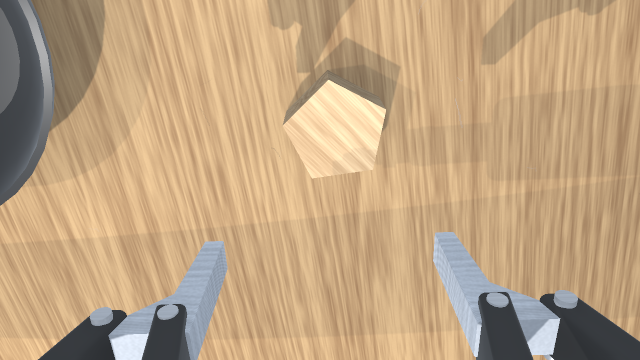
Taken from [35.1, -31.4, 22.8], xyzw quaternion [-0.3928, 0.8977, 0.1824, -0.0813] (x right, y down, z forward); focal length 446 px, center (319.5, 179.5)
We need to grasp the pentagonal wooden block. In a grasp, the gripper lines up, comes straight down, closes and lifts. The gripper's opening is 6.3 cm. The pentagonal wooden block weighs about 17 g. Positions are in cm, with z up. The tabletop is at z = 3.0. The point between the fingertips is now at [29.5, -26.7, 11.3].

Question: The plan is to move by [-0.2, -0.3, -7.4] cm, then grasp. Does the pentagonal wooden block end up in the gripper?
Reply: Yes
